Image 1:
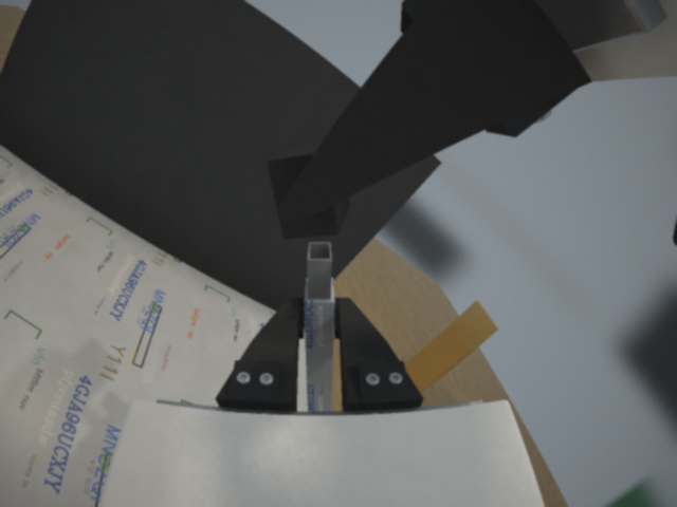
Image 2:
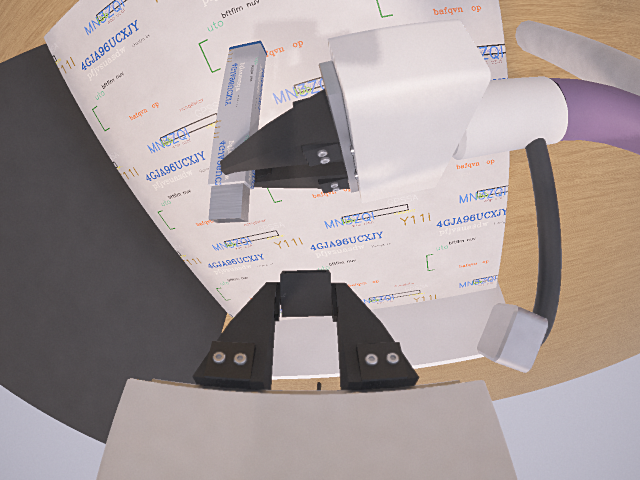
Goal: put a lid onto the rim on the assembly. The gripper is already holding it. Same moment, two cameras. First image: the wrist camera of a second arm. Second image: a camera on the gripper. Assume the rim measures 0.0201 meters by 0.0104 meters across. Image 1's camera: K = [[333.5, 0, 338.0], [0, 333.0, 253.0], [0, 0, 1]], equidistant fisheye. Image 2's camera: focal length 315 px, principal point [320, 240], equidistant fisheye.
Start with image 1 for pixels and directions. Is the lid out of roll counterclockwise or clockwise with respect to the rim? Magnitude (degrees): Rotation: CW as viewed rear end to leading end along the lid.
12.1° clockwise
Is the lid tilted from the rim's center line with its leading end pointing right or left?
Right
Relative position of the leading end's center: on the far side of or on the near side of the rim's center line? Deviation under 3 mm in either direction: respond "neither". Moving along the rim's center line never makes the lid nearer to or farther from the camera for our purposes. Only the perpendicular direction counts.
Near side
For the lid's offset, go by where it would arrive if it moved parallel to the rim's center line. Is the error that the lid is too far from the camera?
No
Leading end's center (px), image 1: [320, 222]
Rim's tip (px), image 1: [319, 250]
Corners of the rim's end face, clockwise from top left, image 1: [309, 242], [330, 242], [331, 260], [307, 259]
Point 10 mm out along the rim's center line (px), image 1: [319, 229]
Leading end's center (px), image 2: [305, 271]
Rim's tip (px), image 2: [228, 220]
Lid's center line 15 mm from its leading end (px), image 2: [306, 300]
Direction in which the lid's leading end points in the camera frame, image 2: [-0.02, -1.00, -0.01]
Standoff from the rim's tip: 28.2 mm
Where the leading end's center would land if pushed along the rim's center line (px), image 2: [305, 217]
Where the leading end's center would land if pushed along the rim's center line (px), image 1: [319, 303]
